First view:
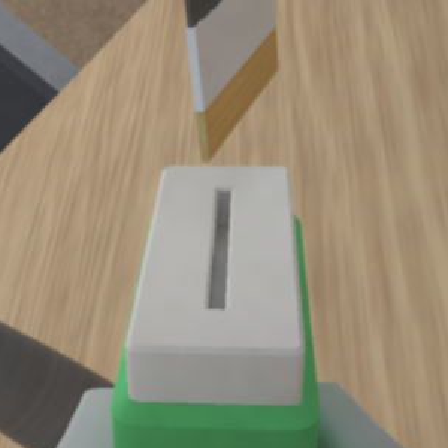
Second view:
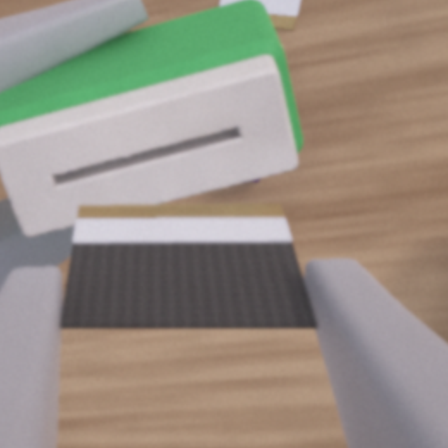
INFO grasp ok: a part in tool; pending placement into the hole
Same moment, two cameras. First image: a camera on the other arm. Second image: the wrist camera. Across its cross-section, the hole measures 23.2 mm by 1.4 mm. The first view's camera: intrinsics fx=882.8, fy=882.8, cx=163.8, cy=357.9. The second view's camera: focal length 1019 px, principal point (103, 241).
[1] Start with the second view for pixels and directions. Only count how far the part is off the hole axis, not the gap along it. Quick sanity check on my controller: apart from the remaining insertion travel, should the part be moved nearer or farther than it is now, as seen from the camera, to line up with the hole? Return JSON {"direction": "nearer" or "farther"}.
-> {"direction": "nearer"}
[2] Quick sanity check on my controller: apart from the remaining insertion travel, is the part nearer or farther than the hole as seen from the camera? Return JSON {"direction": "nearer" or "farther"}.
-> {"direction": "farther"}
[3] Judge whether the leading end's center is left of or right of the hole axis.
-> right
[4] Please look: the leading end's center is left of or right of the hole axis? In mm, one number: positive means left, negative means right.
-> -3.4
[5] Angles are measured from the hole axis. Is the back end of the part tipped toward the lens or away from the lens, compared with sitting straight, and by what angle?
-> Toward the lens, 6°
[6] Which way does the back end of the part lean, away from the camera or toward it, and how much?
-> Toward the camera, 6 degrees.
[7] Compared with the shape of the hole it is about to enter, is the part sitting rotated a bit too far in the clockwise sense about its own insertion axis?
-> Yes
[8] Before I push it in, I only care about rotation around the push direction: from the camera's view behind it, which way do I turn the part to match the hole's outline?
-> Counterclockwise
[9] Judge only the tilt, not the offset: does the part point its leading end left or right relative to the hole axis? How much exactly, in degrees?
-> 1° right
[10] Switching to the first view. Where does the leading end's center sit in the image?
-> (244, 110)
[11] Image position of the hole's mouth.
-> (221, 240)
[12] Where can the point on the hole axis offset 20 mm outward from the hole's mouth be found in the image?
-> (223, 8)
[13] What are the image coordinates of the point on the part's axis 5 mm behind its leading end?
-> (239, 51)
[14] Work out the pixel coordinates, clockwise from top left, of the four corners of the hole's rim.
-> (217, 187), (231, 188), (225, 307), (208, 307)
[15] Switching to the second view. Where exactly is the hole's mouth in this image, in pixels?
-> (145, 158)
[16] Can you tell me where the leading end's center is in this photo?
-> (179, 206)
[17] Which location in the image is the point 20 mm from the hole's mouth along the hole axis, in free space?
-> (150, 241)
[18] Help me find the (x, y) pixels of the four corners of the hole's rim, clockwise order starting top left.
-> (51, 177), (238, 128), (240, 138), (55, 187)
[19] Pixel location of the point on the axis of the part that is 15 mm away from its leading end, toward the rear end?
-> (183, 265)
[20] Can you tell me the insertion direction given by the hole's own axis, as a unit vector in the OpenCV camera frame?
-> [0.01, -0.50, 0.87]
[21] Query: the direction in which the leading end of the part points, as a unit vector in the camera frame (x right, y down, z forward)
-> [0.04, -0.41, 0.91]
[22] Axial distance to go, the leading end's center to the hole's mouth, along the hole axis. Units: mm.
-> 10.9 mm
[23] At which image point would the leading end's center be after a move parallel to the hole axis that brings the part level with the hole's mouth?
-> (174, 164)
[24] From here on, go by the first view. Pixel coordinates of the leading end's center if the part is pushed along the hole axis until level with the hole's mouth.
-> (241, 225)
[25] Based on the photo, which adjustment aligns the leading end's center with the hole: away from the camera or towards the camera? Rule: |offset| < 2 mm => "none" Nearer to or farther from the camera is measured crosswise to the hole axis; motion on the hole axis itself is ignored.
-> towards
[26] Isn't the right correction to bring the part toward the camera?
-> Yes
